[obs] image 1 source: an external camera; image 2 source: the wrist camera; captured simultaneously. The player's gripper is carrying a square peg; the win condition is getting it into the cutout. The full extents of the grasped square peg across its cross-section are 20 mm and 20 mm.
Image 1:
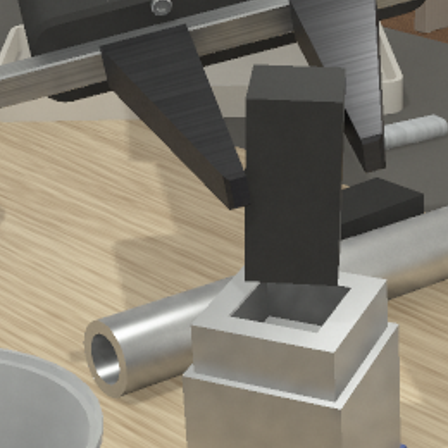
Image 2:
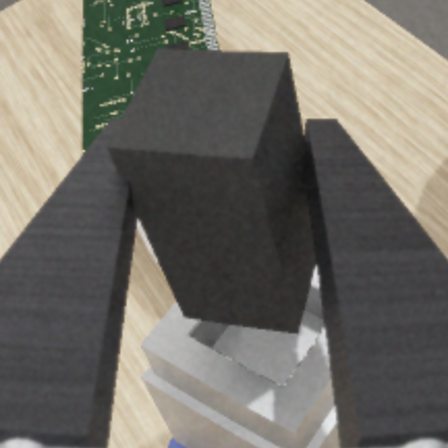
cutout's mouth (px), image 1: (290, 301)
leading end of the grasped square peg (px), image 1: (293, 262)
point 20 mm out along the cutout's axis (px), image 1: (287, 221)
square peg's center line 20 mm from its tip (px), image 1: (295, 179)
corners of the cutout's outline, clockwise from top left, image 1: (266, 273), (349, 288), (316, 331), (230, 315)
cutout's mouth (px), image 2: (266, 317)
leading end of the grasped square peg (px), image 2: (255, 277)
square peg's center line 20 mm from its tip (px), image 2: (232, 204)
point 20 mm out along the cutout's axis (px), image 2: (252, 254)
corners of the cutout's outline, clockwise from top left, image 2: (251, 256), (342, 298), (282, 385), (189, 334)
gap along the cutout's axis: 10.8 mm
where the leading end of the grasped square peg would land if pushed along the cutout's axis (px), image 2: (262, 309)
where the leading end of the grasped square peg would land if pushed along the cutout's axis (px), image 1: (295, 305)
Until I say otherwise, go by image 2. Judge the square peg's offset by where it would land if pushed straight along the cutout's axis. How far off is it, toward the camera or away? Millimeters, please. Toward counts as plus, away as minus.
-1.8 mm
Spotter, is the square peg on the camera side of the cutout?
No
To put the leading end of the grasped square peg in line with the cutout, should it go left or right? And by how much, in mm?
0.4 mm right
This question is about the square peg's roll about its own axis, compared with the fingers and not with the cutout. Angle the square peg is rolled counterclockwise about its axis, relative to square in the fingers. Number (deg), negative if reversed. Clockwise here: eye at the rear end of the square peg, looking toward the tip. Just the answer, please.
-16
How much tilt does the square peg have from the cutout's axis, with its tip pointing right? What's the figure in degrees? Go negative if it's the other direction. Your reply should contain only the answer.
3
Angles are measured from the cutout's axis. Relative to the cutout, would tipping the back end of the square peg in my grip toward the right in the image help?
Yes
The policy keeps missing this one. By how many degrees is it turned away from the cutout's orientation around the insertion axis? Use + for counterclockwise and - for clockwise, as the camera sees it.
19°
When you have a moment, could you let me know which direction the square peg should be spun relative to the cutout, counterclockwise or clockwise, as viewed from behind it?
Clockwise
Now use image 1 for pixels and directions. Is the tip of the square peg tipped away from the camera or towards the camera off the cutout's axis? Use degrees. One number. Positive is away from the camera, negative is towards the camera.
0
